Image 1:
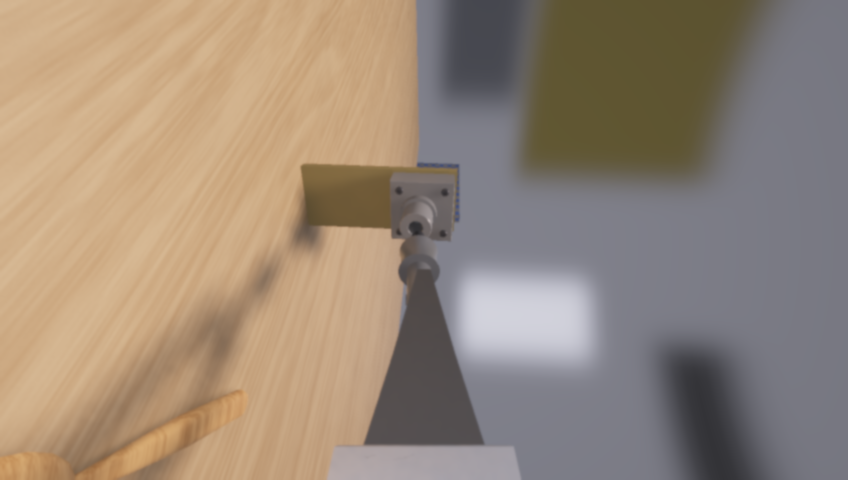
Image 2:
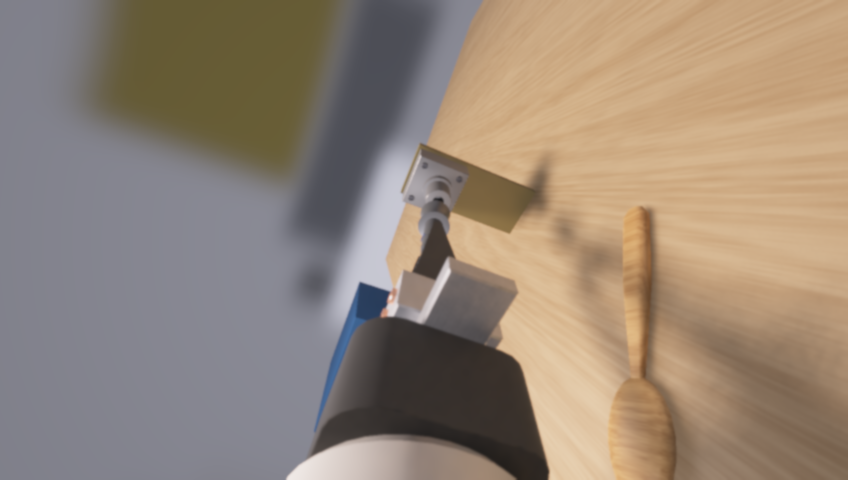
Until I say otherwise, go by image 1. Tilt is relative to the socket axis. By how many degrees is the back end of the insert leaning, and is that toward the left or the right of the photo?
5°, toward the right.
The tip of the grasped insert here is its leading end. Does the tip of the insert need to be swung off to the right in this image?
Yes.
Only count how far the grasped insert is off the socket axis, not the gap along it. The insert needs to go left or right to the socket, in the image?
Left
